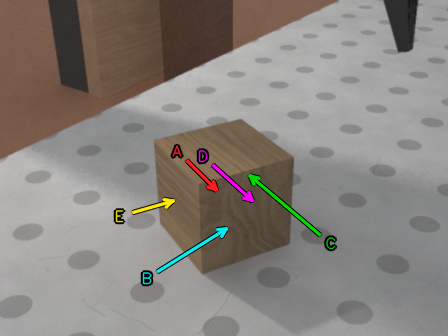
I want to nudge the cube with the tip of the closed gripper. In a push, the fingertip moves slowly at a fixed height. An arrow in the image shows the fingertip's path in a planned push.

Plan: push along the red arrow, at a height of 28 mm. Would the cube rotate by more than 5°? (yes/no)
no
